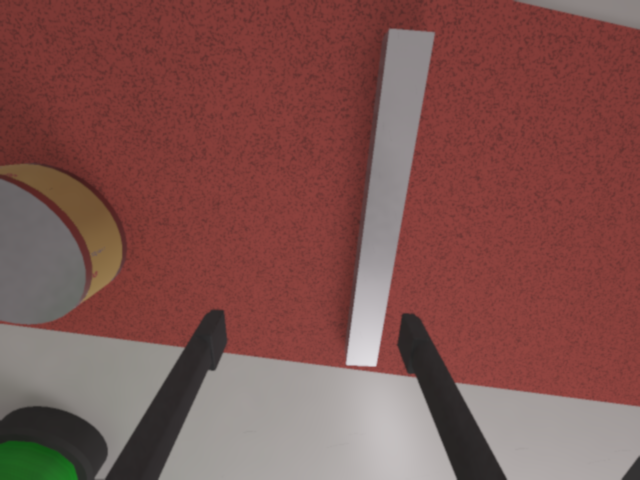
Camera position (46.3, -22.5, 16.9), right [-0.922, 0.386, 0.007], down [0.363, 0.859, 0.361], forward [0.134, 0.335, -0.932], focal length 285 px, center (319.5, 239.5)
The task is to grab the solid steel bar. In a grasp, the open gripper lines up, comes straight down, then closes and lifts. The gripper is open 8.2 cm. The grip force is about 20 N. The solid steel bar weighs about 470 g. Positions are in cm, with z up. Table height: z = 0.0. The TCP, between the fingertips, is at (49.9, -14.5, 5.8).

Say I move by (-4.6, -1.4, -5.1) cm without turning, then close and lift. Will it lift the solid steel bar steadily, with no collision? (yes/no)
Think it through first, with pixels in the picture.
Open fingertips: (306, 229) and (442, 233)
Their height above the table: 0.7 cm
Way in: clear.
The fingers overlap it by 0.8 cm from their tips.
Width at the pads: 2.1 cm
Once gripped, the pads press on it head-on.
Weight: about 470 g
Center of mass: (378, 229), 0.1 cm horizontally from the middle of where it's gripped
The pads can hold that.
Answer: yes

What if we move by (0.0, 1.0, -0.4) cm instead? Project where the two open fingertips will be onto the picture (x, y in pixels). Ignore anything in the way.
(239, 336) and (402, 339)

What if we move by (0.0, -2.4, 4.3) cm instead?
(145, 356) and (413, 361)

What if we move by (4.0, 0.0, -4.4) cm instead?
(191, 301) and (320, 304)
